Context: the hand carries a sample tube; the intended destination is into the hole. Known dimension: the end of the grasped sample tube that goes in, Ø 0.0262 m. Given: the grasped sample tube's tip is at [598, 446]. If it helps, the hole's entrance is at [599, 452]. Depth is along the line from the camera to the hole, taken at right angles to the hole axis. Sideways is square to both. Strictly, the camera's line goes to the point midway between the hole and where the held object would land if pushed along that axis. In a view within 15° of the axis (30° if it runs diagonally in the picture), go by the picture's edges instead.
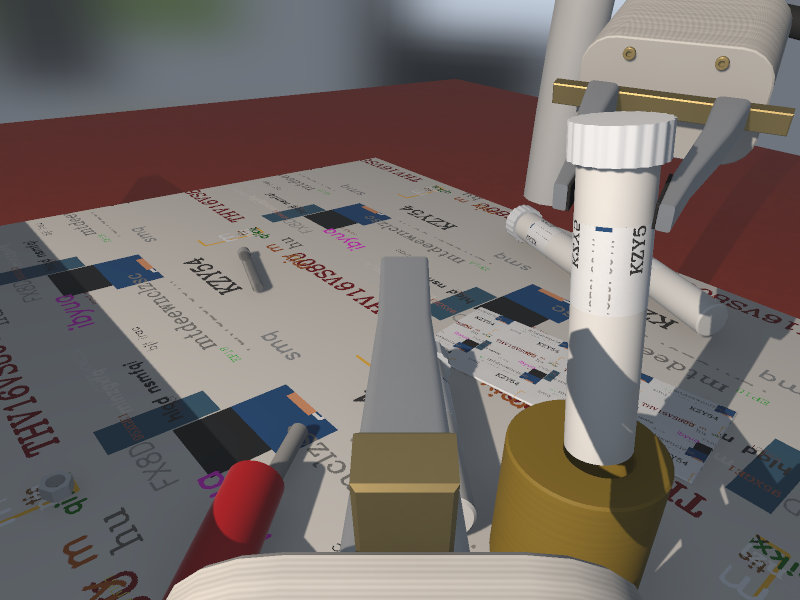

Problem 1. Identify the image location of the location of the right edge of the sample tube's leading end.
[630, 452]
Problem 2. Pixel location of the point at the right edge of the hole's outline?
[634, 463]
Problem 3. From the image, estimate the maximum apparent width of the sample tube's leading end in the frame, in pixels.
63 px
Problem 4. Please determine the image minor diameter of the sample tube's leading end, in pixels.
35 px
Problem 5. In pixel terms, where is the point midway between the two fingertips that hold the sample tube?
[610, 207]
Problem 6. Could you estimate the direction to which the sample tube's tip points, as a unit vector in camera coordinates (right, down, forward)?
[0.06, 0.92, 0.39]
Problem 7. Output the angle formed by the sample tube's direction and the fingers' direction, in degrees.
72.9°
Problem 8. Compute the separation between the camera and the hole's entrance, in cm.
27.1 cm
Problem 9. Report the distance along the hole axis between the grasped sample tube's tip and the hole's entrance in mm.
3.7 mm
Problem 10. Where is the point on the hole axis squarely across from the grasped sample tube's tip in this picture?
[601, 445]
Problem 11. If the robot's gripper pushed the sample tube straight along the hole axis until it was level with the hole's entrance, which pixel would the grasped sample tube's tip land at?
[596, 453]
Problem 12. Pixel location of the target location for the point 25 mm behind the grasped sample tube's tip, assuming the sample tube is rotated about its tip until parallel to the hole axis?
[611, 394]
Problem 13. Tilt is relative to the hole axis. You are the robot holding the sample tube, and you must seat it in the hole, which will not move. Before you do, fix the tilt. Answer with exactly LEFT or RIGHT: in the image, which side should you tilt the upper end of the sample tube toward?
RIGHT
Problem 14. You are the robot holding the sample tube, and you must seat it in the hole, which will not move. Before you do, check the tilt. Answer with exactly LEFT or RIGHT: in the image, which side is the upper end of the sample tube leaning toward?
LEFT
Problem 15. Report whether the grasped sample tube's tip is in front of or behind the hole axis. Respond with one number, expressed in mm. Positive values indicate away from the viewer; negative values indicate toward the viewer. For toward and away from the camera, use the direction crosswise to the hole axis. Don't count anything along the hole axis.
-1.1
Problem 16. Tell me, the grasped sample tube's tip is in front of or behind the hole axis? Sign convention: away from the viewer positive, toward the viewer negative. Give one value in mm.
-1.1
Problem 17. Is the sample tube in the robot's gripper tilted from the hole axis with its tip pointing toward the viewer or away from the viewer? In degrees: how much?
toward, 2.1°
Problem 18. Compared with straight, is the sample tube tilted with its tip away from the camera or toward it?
It's tilted with its tip toward the camera.
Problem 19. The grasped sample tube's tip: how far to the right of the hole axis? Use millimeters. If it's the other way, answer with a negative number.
-1.0
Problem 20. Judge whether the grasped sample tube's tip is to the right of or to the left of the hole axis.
left
